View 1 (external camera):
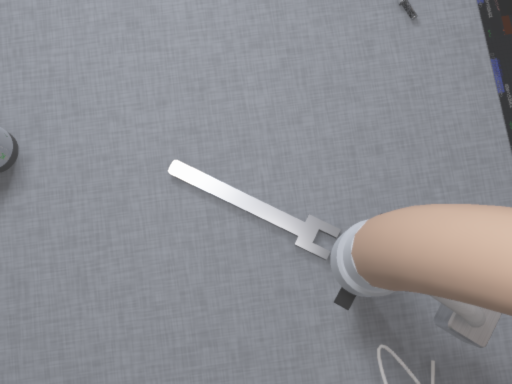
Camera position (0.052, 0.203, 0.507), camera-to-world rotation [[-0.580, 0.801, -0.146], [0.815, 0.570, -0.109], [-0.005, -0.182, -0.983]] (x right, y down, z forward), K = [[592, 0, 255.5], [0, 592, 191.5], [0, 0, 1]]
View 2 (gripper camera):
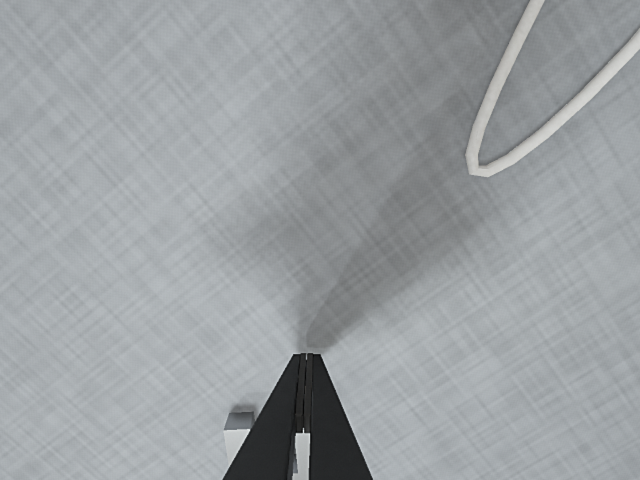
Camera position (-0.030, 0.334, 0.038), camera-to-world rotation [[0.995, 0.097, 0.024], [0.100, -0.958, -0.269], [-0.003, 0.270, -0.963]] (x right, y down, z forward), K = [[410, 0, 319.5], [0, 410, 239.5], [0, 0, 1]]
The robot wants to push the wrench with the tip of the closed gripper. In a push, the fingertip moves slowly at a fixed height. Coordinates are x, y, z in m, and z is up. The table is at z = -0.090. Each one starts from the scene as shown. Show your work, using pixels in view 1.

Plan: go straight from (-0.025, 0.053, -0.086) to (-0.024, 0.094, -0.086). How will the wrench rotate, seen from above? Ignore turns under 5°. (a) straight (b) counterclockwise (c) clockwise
Center of mass: (258, 208)
Path: (183, 154) to (214, 176)
Looking along the push, its line passes 0.001 m right of the center of mass.
That leaves almost no lever to turn it.
Answer: a

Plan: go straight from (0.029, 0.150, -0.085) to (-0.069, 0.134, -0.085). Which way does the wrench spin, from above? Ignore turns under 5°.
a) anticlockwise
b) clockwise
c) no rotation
Center of mass: (258, 208)
Path: (228, 251) to (271, 164)
Looking along the push, its line passes 0.009 m left of the center of mass.
Pushing on the left turns it clockwise.
Answer: b
